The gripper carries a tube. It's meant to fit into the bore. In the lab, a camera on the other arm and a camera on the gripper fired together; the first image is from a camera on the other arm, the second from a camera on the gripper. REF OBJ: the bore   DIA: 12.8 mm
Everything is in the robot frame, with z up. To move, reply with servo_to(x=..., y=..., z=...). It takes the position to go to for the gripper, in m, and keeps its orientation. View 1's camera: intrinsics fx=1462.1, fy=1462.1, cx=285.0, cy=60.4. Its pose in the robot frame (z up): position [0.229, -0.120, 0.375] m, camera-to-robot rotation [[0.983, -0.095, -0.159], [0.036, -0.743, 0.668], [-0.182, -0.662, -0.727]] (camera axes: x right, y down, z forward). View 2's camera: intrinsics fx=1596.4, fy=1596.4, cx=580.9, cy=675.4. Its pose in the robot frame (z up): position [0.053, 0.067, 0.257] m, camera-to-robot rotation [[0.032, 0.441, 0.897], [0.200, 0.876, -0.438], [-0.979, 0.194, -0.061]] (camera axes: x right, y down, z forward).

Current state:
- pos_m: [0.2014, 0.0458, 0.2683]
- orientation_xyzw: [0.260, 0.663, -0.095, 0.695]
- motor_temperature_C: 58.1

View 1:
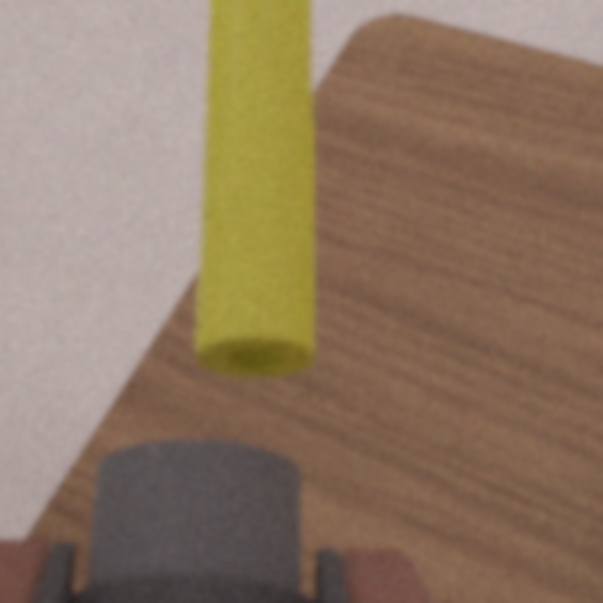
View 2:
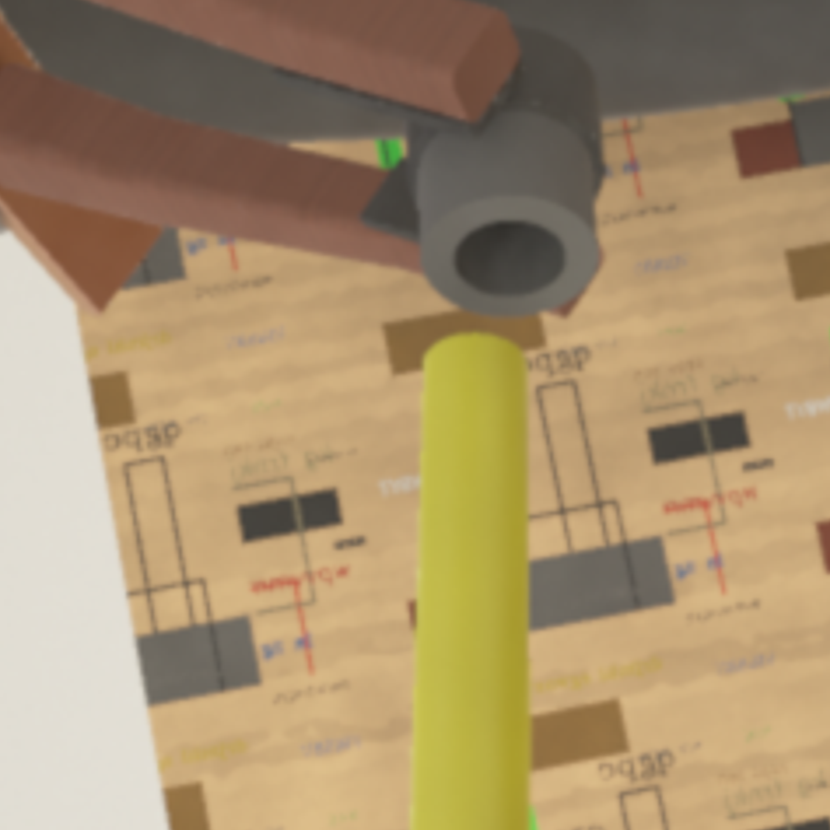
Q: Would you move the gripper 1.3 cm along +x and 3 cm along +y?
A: servo_to(x=0.2144, y=0.0758, z=0.2683)

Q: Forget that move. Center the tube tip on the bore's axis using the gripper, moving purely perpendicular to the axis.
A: servo_to(x=0.1950, y=0.0465, z=0.2636)
